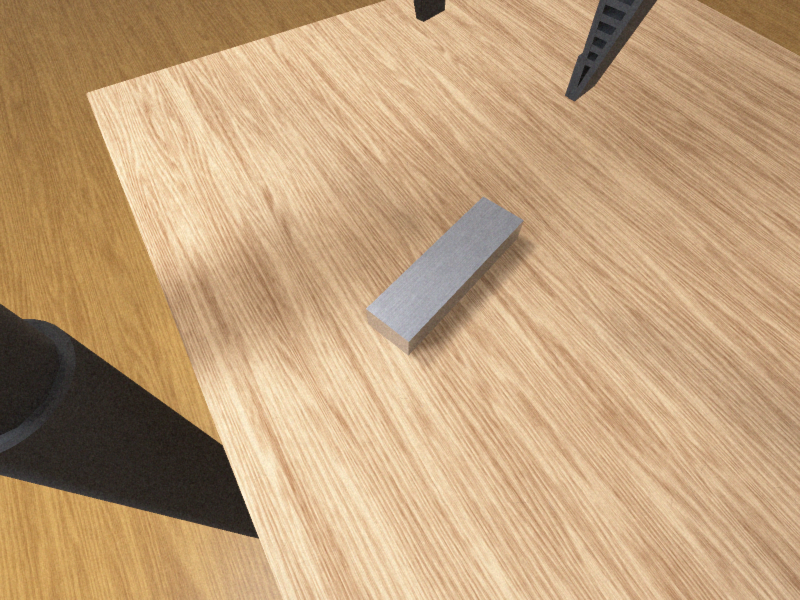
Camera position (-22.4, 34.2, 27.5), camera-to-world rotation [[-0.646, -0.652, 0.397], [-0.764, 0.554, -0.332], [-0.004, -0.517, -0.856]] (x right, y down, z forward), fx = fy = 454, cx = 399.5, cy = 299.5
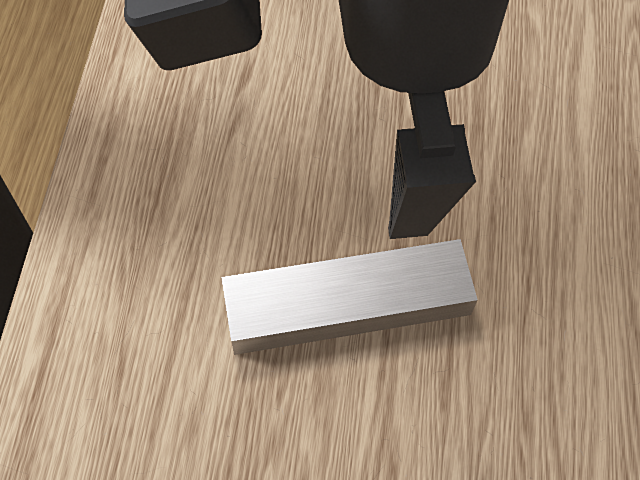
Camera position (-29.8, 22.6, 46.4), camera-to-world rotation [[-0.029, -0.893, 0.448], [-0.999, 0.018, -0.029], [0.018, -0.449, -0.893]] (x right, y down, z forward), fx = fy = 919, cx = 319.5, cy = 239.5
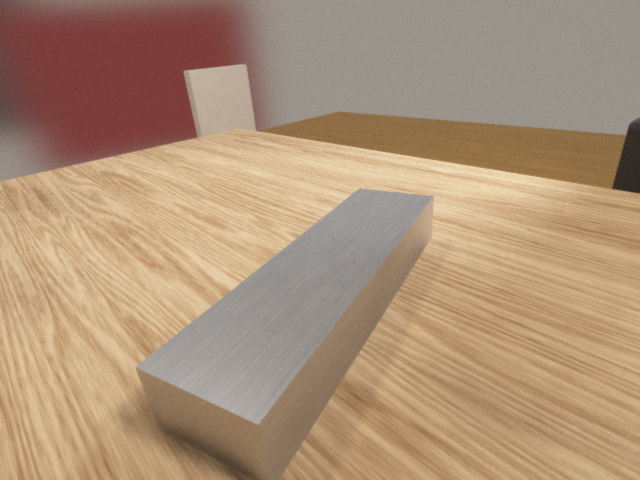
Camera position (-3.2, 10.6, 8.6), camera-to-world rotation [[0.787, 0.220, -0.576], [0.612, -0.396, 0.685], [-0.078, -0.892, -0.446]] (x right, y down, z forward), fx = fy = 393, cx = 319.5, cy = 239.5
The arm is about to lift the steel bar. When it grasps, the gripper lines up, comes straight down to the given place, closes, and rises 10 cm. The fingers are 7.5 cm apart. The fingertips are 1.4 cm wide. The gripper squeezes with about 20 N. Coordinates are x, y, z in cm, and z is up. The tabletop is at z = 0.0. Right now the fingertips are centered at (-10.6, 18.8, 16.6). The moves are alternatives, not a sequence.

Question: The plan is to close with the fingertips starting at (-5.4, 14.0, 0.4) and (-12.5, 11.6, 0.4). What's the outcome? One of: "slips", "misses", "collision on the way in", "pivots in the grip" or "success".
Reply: slips

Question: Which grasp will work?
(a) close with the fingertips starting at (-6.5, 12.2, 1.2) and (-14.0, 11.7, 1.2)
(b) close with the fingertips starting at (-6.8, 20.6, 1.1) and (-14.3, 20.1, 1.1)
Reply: (b)

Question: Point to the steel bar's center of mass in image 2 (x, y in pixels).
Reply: (348, 296)
